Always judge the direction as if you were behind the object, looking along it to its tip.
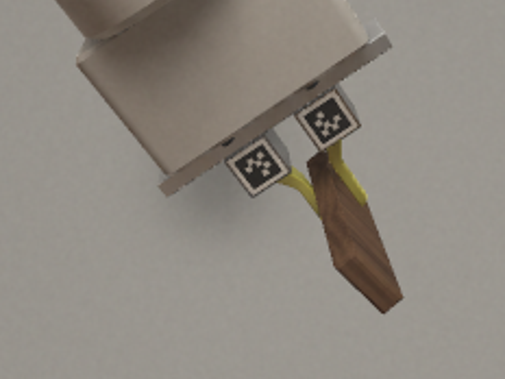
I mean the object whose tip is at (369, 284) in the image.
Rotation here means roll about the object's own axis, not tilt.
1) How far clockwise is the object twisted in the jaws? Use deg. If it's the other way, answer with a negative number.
+8
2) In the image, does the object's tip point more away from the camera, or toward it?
toward
